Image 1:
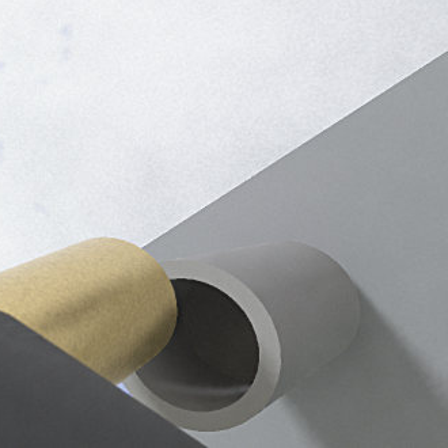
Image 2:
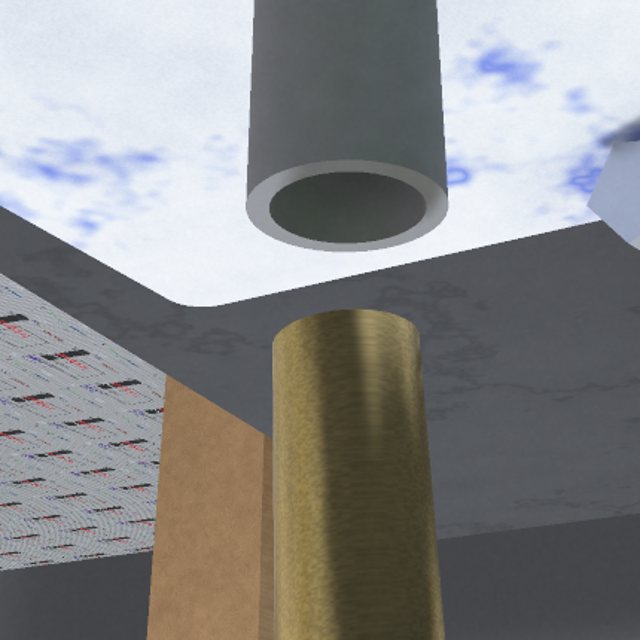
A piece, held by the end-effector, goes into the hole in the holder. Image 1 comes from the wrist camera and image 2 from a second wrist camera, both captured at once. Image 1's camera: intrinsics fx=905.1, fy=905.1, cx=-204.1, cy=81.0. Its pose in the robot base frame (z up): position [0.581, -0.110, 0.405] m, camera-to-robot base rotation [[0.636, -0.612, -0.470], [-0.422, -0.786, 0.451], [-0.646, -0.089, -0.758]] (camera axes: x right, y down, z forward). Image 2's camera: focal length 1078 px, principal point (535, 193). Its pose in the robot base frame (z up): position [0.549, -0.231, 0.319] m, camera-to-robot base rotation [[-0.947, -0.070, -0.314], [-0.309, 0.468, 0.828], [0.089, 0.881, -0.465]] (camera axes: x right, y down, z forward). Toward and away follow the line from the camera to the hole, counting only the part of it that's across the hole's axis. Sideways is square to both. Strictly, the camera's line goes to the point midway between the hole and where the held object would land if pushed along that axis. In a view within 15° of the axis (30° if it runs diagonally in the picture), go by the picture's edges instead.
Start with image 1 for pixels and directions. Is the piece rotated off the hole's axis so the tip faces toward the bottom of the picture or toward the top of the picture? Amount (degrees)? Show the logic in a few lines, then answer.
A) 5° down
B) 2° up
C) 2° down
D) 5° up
Tip at (110, 301)
20 mm back along its center line: (59, 329)
If it were straight, that would be at (53, 315)
The difference has a component of 15.1 px toward the bottom of the picture
At about 7.85 px/mm, that's 15.1 / 7.85 = 1.9 mm
Its back end leans asin(1.9 / 20) = 5° that way, so its tip points toward the top of the picture
Answer: D
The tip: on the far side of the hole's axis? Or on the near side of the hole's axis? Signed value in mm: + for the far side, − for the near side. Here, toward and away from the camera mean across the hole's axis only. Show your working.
Image 1: tip at (110, 301), hole at (188, 344)
Image 2: tip at (346, 342), hole at (348, 209)
Let g be the gap along the axis, d the offset away from image 1's camera, and s the offset downward in image 1
s ≈ -9.5 mm
In image 1 it looks 7.1 mm out along the axis: 0.33 g + 0.94 d + 0.08 s = 7.1
In image 2 it looks 17.8 mm out along the axis: 0.89 g + 0.16 d - 0.43 s = 17.8
Solving: g = 14.8 mm, d = 3.2 mm
Answer: 3.2
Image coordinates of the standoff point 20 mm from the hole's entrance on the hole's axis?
(144, 362)
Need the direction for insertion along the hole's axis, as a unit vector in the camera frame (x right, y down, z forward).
[0.65, 0.09, 0.76]
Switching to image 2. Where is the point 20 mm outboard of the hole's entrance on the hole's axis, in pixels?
(350, 353)
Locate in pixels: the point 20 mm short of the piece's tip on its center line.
(353, 489)
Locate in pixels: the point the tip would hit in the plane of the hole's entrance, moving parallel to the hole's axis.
(346, 242)
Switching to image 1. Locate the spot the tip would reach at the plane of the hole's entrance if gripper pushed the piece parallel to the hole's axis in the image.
(145, 292)
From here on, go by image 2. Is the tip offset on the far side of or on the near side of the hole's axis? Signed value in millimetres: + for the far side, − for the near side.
10.0
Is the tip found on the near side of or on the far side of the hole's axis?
Far side
